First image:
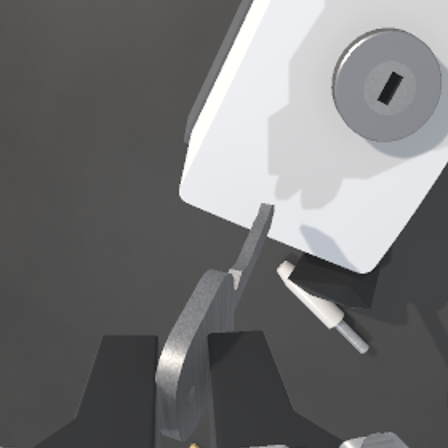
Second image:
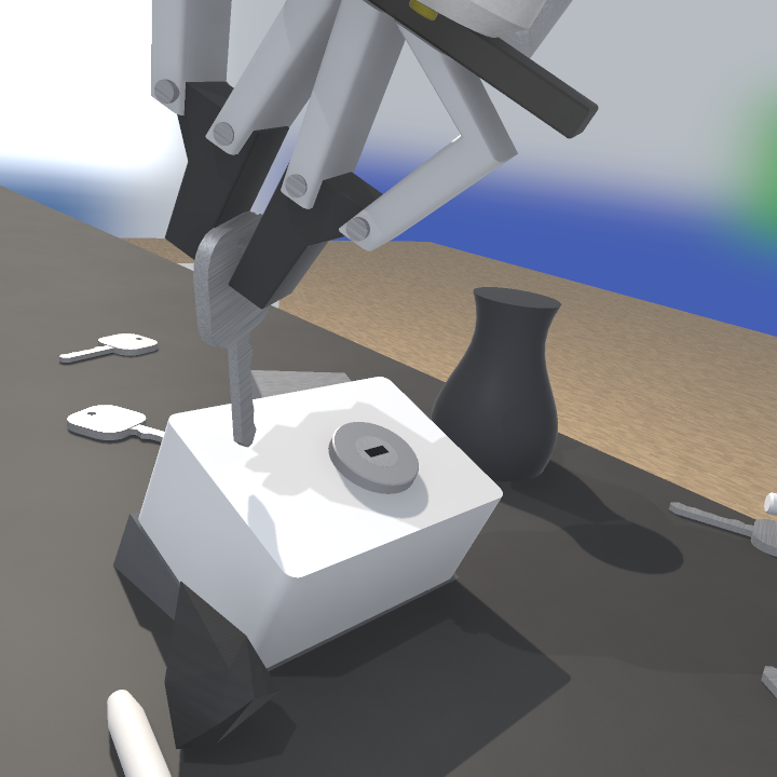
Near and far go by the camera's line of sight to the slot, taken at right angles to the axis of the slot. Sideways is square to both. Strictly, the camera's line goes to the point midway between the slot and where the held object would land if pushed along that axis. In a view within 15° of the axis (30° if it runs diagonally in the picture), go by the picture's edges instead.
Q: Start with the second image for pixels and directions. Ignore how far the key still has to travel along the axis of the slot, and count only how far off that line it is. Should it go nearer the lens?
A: No
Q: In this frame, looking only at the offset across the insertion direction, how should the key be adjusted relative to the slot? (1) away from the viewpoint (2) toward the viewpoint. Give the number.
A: 1
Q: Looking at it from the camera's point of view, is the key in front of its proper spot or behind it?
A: front
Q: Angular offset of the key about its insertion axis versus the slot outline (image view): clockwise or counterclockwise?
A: counterclockwise
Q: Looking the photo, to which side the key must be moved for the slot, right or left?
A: Right
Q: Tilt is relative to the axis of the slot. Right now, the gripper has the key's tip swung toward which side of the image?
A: Right
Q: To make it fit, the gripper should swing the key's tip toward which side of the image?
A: Left
